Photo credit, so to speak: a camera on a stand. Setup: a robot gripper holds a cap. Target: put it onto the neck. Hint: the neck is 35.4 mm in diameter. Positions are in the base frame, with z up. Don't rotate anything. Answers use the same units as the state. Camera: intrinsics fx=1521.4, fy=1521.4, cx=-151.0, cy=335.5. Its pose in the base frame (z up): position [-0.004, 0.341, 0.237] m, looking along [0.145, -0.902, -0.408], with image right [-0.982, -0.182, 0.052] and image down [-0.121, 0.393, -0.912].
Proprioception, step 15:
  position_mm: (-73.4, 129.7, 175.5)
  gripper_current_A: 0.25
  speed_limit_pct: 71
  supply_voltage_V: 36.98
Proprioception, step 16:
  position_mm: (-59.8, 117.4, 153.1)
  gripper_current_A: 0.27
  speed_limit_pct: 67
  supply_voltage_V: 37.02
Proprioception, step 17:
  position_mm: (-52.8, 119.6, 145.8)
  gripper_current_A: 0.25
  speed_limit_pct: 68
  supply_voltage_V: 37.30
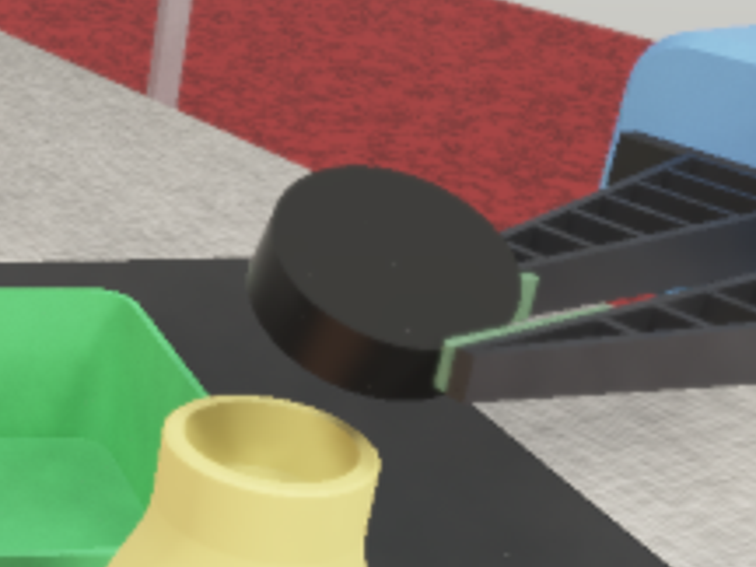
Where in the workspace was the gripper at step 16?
(-59.8, 117.4, 153.1)
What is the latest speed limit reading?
68%
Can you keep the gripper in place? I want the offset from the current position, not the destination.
(0.0, 0.0, 0.0)
